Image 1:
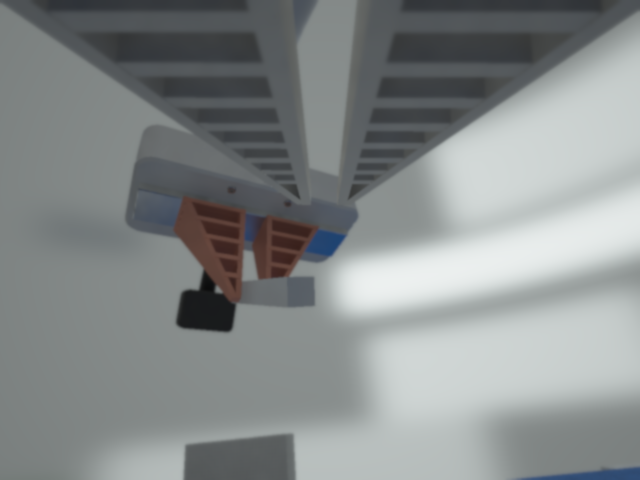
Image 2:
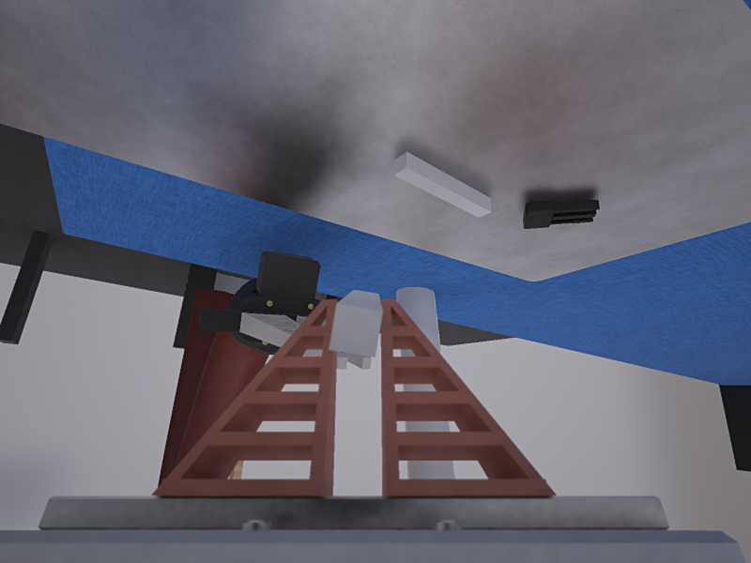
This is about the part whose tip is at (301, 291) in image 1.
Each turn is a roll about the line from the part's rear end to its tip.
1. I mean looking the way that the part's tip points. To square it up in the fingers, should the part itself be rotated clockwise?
No
